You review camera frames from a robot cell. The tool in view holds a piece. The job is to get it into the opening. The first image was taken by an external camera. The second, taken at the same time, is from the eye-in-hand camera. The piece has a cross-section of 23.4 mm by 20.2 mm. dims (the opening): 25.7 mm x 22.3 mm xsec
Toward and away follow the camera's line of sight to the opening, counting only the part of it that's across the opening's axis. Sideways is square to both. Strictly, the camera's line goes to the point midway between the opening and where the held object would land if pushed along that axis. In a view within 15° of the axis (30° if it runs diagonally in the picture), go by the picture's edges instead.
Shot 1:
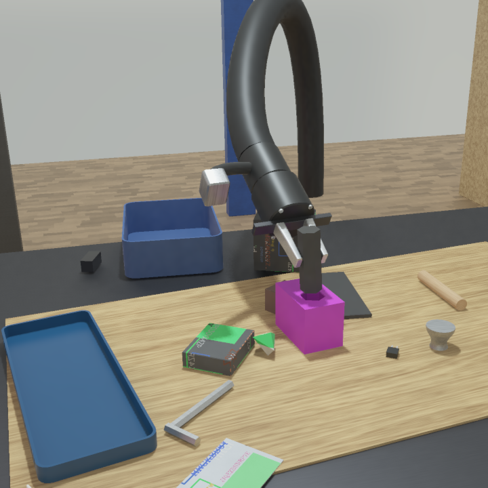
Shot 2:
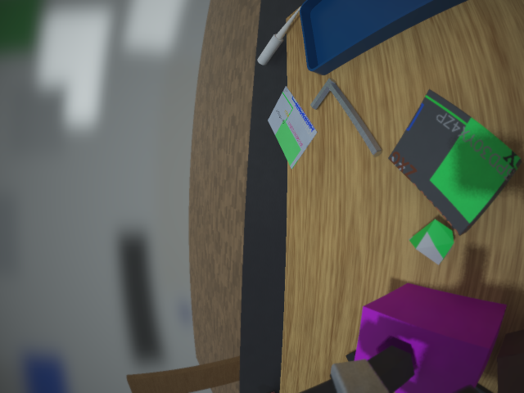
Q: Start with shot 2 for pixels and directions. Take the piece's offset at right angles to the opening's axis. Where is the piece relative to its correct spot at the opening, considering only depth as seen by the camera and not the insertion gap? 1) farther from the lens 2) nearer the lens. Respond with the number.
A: 2
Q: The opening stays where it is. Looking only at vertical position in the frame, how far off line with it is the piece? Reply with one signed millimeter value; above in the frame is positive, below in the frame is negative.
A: -3.8 mm
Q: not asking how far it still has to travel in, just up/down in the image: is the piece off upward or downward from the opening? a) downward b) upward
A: a
